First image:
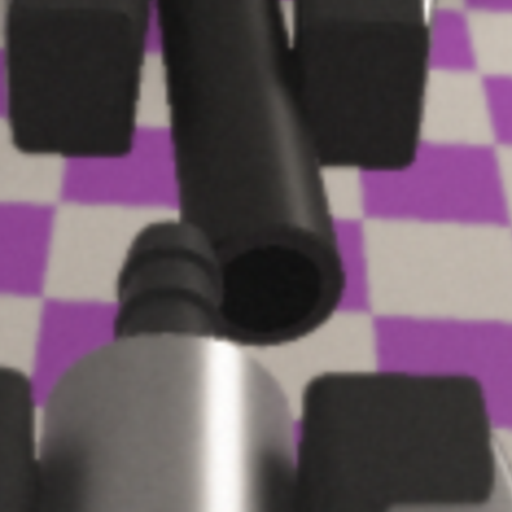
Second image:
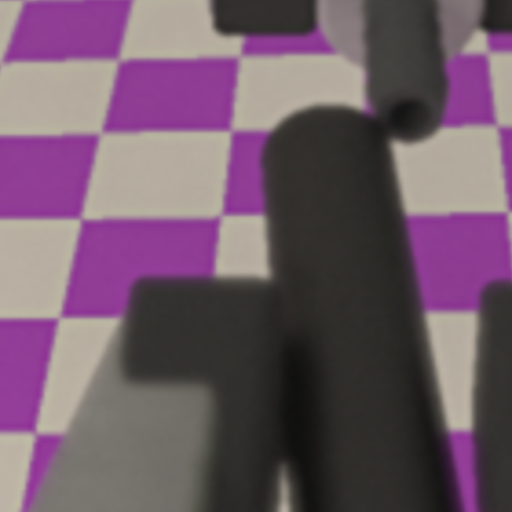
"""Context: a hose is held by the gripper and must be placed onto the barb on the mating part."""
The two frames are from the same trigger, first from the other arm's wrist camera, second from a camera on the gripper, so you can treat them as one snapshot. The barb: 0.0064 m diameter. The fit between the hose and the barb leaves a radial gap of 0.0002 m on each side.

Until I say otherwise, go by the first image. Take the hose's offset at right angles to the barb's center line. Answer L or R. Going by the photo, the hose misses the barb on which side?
R

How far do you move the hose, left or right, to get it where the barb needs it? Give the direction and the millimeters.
5.9 mm left

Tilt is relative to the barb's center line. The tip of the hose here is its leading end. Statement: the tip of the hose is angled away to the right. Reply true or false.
true

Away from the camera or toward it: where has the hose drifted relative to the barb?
Away from it

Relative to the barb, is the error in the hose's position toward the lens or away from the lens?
Away from the lens

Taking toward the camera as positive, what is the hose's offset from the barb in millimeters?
-3.4 mm
